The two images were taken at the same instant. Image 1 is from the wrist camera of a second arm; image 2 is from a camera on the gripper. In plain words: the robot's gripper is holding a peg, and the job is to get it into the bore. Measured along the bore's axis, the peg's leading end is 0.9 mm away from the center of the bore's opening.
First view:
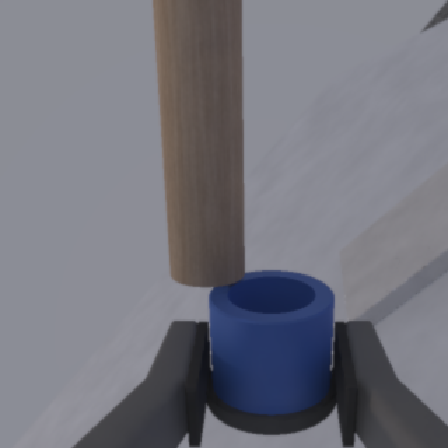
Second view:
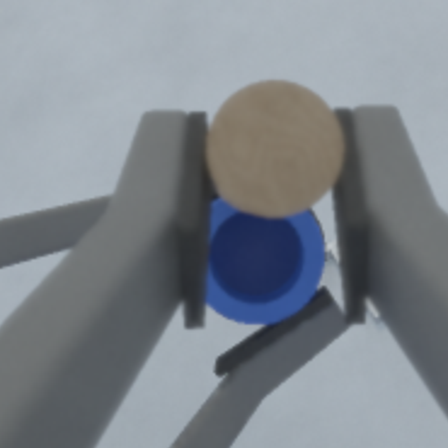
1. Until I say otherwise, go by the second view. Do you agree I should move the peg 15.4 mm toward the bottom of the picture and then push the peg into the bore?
Yes. It's already straight, so go ahead.
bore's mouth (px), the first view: (271, 294)
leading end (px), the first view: (207, 273)
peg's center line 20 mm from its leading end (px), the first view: (204, 175)
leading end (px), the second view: (254, 169)
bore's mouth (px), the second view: (256, 256)
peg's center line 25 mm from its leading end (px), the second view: (258, 164)
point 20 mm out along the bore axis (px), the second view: (257, 262)
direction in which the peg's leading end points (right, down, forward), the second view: [-0.06, 0.04, 1.00]
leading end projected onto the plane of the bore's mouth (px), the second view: (254, 169)
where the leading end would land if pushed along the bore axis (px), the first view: (208, 277)
